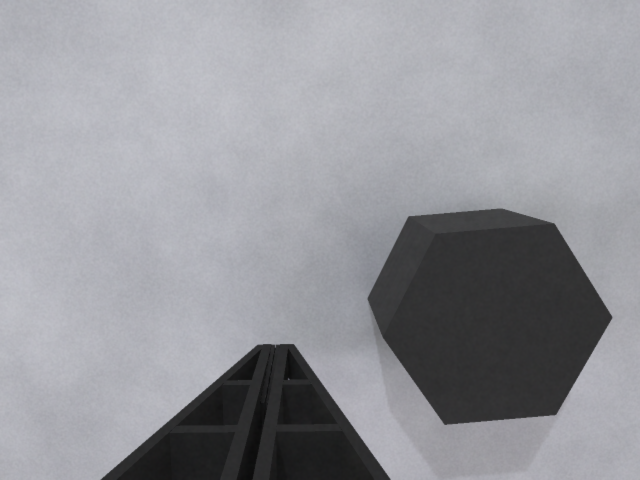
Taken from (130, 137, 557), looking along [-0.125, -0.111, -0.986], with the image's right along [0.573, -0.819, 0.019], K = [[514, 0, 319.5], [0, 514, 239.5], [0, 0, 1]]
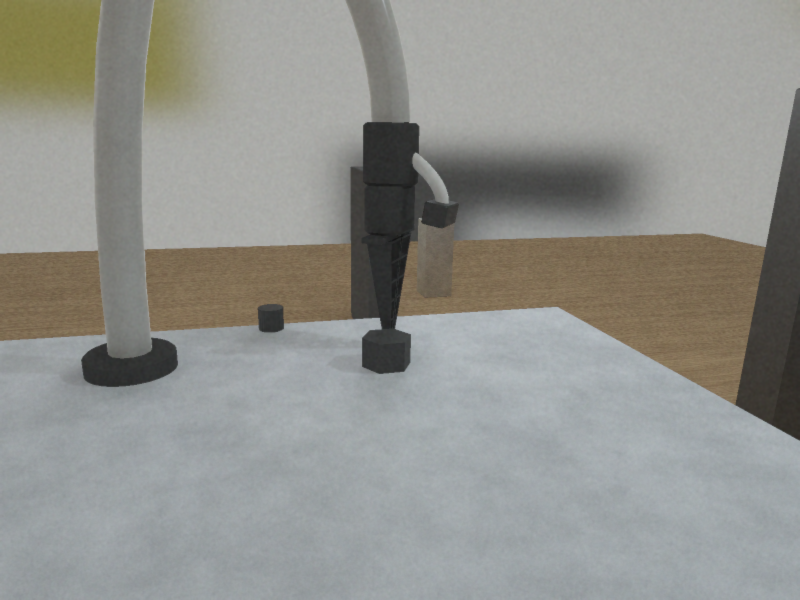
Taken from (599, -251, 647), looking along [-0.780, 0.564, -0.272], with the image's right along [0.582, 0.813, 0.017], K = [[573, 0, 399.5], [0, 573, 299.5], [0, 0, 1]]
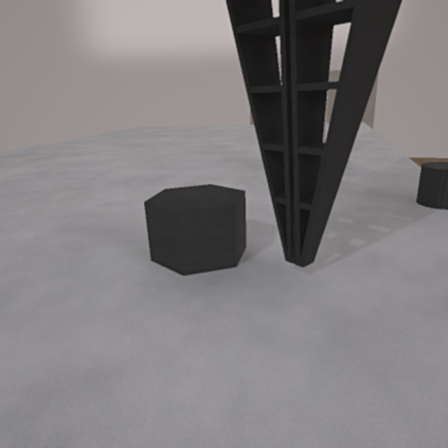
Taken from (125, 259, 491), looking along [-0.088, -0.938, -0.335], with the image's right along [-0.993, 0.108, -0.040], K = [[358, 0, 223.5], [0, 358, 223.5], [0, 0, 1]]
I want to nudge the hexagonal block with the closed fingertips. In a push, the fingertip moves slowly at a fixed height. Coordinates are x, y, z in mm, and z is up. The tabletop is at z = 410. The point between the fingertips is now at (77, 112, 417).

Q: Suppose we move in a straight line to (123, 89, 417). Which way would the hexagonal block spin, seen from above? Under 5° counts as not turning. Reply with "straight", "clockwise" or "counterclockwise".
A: clockwise
